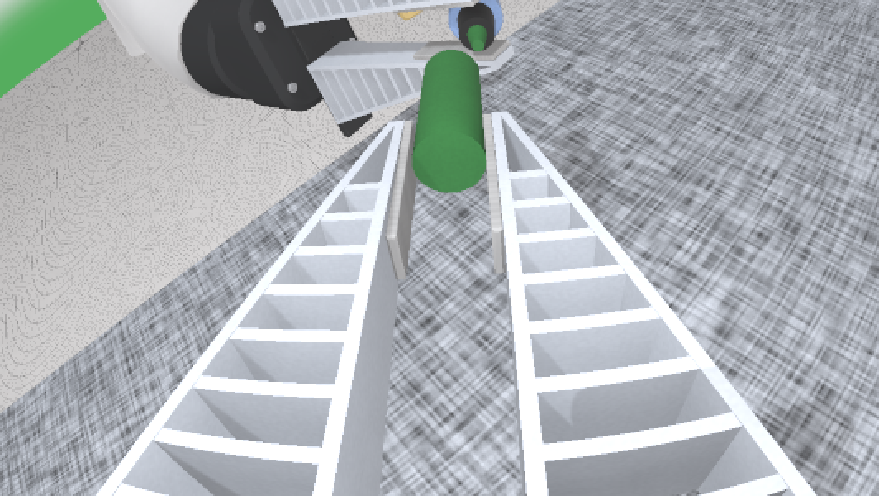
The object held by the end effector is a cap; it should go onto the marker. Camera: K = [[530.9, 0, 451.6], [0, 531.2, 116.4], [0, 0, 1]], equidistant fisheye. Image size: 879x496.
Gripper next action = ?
Shift the cap 8.1 mm right and 4.2 mm toward the camera. Then slide it straight on.
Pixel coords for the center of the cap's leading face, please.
(451, 74)
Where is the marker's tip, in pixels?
(478, 45)
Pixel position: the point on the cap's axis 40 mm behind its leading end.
(449, 150)
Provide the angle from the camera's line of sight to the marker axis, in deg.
22.0 degrees
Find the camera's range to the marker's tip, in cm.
16.3 cm
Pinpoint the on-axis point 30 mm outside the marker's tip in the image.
(481, 89)
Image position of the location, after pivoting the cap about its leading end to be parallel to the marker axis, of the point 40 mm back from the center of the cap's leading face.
(449, 150)
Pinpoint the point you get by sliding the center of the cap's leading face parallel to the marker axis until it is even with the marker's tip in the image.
(452, 59)
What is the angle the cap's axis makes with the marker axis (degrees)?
0.0 degrees
